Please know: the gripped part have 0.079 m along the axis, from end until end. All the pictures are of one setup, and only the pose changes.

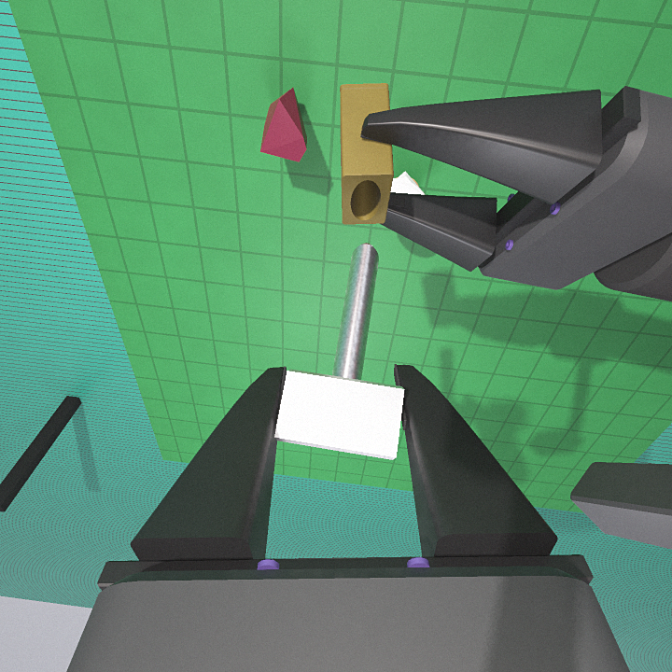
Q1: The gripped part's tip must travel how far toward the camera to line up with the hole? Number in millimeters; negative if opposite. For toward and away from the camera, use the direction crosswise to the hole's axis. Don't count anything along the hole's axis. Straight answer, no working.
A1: 7
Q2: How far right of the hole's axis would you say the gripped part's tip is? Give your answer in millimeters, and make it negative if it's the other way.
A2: -1
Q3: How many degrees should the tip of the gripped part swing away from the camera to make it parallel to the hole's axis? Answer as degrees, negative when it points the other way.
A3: -1
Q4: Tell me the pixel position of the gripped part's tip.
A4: (365, 257)

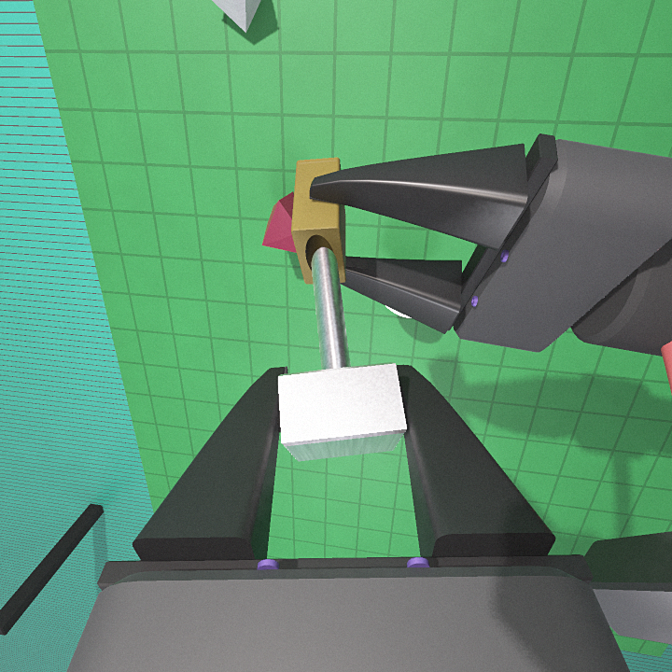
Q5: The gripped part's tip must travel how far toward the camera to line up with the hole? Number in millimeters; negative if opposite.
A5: 2
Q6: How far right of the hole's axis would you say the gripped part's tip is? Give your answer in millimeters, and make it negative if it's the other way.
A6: 2
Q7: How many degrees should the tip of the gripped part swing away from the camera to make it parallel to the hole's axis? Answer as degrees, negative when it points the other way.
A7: 5
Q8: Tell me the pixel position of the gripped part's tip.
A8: (324, 264)

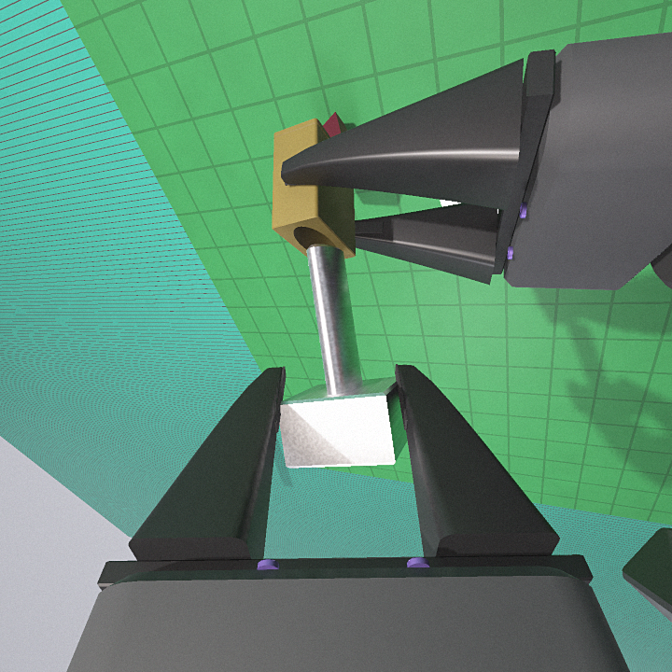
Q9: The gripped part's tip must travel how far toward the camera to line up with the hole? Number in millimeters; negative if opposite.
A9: -3
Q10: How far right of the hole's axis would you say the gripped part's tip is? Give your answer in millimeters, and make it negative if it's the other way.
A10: 3
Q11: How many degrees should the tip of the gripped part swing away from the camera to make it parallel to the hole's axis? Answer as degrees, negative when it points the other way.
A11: 15
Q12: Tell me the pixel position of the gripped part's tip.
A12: (325, 249)

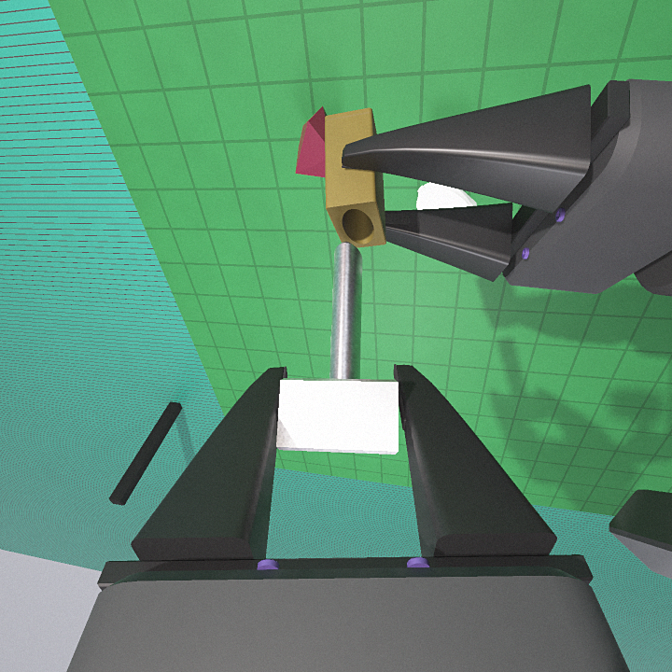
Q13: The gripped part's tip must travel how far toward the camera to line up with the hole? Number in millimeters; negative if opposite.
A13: 4
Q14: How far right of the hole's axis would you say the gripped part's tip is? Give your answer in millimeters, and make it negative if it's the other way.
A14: -4
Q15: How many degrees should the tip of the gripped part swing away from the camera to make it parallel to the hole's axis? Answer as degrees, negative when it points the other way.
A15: 0
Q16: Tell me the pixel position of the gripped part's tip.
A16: (348, 255)

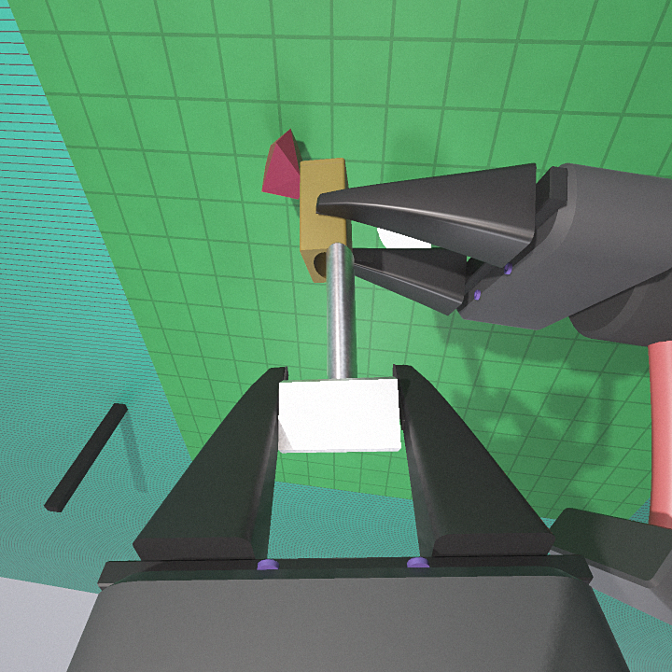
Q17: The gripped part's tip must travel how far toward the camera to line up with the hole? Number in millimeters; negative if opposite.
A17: -11
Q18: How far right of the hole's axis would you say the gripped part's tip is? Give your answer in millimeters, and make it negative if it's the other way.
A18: 5
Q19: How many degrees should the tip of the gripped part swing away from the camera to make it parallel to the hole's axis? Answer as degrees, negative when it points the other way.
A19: 0
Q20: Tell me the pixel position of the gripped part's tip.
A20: (340, 256)

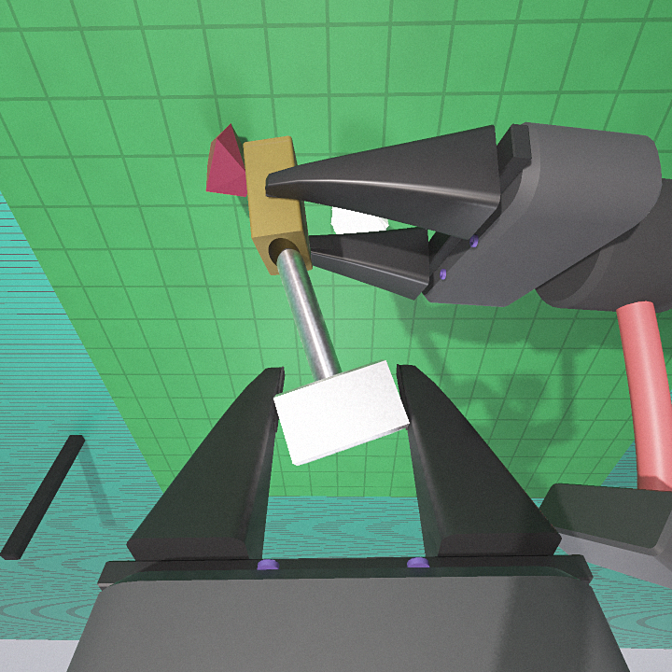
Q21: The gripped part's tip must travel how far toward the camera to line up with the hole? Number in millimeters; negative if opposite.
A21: 5
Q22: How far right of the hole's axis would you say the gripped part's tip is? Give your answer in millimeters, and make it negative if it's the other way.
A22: 2
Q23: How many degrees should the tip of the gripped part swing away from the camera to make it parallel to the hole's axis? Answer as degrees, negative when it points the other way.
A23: -1
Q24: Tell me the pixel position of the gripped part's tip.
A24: (290, 262)

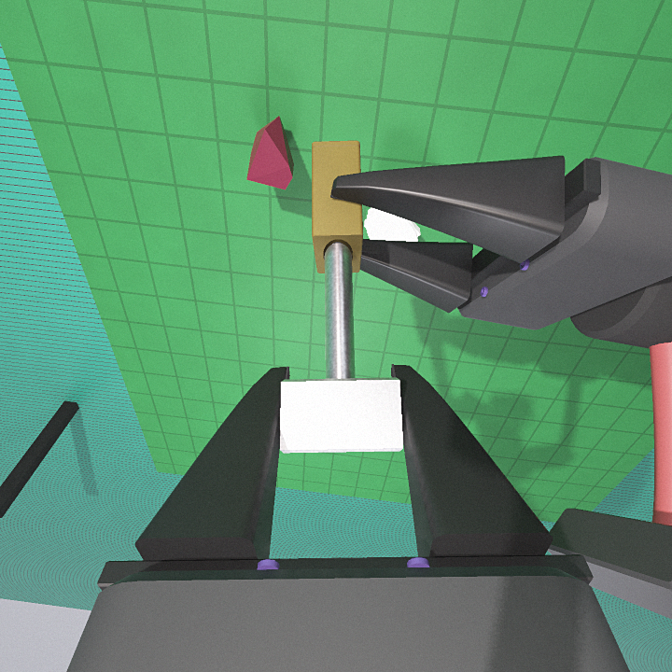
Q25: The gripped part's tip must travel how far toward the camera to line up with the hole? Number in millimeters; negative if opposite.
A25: 0
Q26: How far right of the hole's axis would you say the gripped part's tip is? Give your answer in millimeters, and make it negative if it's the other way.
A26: 0
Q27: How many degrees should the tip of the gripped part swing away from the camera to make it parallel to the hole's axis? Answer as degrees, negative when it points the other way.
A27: 0
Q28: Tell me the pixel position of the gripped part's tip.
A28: (338, 256)

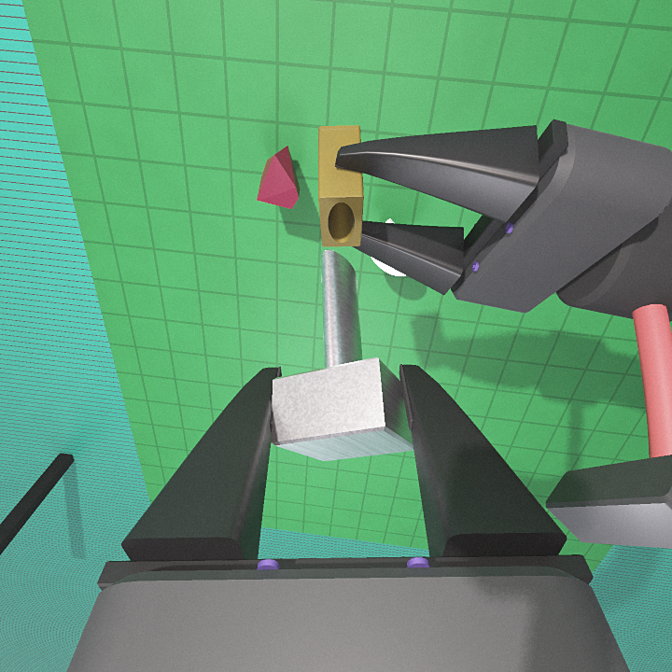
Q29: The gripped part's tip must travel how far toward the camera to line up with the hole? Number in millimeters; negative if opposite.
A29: -2
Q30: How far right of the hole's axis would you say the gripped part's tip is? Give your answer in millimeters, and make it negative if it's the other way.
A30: -1
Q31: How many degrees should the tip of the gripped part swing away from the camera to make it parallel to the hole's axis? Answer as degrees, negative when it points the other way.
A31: -3
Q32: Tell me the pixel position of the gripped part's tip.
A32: (339, 266)
